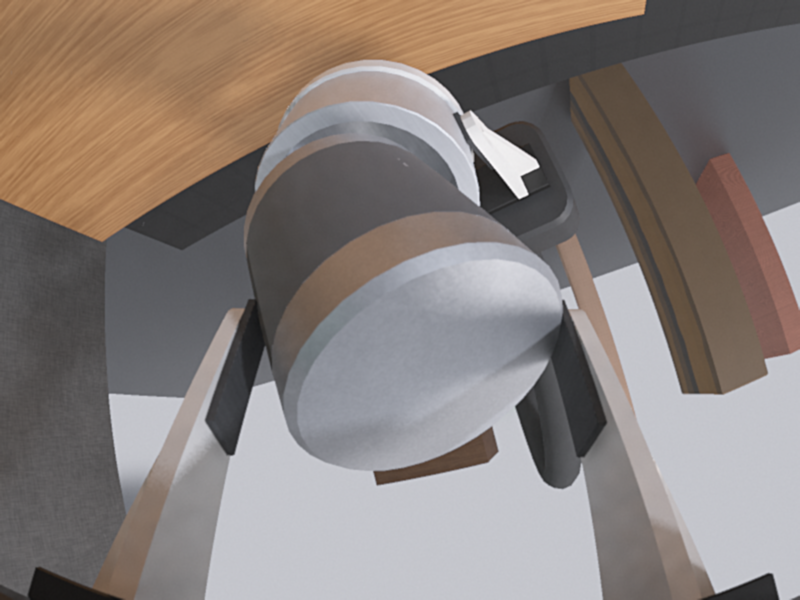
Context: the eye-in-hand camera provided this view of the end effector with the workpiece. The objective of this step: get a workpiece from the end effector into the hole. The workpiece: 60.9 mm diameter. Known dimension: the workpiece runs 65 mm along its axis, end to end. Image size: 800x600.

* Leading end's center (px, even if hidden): [343, 228]
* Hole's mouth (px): [364, 208]
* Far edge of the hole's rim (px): [351, 275]
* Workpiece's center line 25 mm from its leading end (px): [371, 273]
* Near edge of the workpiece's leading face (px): [352, 138]
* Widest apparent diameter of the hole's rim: 189 px
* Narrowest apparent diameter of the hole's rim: 154 px
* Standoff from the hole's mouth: 12.3 mm
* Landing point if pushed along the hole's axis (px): [348, 205]
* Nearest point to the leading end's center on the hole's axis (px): [361, 232]
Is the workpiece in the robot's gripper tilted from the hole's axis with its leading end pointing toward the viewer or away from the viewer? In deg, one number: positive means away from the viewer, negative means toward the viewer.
13
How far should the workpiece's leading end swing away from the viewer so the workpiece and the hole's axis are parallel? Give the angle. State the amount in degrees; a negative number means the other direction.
-13
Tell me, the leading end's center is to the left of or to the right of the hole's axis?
Left
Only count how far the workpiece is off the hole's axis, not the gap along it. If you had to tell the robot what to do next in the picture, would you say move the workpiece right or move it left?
I'd say move it right.
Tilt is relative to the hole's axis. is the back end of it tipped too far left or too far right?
right
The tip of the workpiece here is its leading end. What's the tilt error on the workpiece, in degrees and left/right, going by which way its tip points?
22° left
